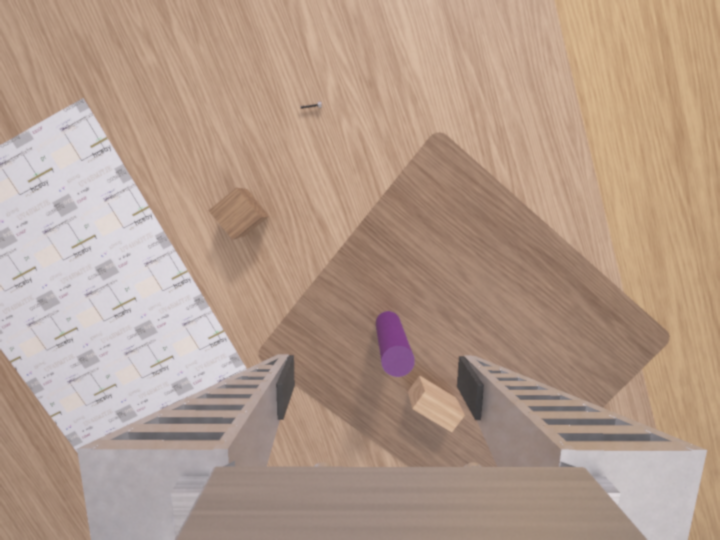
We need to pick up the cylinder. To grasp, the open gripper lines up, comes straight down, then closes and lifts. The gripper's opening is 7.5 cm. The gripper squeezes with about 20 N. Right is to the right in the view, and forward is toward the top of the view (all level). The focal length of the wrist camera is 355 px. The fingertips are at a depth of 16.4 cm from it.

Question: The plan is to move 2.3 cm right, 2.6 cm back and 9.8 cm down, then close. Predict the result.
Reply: The fingers miss it, and close on air.

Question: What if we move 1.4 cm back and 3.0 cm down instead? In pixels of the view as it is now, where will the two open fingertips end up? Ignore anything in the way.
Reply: (304, 368) and (440, 369)

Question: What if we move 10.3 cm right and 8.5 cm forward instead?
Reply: (533, 179) and (710, 182)

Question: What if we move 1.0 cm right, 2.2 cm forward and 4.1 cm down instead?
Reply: (323, 299) and (456, 300)

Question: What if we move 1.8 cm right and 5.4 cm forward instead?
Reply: (332, 253) and (505, 255)

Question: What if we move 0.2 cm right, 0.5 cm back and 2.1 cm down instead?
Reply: (305, 359) and (448, 360)

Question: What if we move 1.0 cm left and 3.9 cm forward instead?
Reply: (269, 288) and (439, 290)

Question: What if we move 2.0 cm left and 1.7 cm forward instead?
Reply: (249, 335) and (415, 336)
